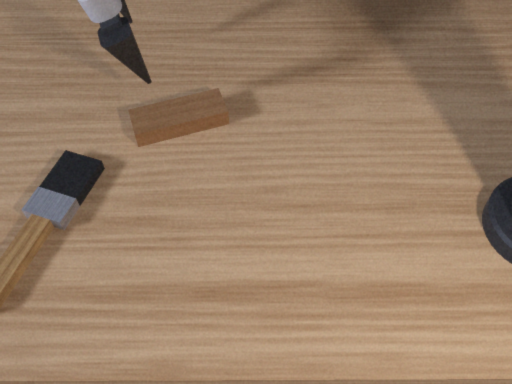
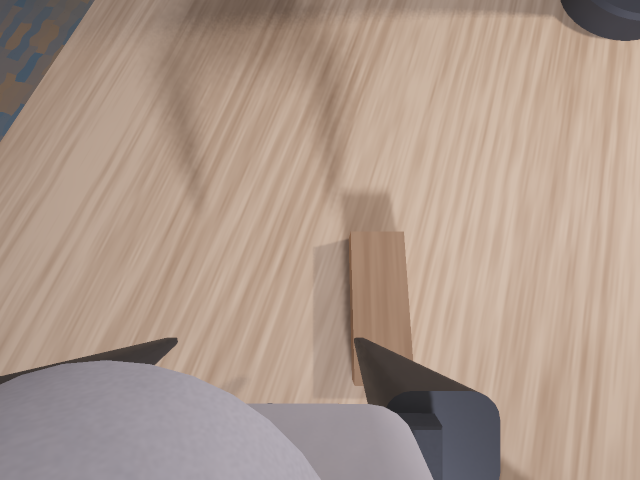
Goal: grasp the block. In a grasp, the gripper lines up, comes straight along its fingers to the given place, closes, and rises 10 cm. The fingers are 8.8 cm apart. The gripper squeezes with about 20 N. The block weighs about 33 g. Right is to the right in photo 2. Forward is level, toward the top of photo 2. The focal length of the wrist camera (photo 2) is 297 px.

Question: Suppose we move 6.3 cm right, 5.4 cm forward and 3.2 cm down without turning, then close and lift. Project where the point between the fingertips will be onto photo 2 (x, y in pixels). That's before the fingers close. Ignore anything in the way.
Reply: [375, 249]

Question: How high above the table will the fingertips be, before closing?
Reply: 1.3 cm

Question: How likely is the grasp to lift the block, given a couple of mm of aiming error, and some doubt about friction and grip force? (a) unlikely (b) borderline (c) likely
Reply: c

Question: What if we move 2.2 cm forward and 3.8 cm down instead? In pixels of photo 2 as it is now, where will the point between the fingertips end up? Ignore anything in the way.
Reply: [278, 300]

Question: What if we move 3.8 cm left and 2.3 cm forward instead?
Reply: [195, 294]

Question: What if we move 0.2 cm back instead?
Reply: [265, 344]

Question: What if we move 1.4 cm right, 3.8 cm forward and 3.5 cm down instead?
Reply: [300, 274]

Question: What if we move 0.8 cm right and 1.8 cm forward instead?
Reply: [283, 304]

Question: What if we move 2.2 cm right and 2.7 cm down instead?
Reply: [311, 337]

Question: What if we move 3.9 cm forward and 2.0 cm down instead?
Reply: [275, 269]
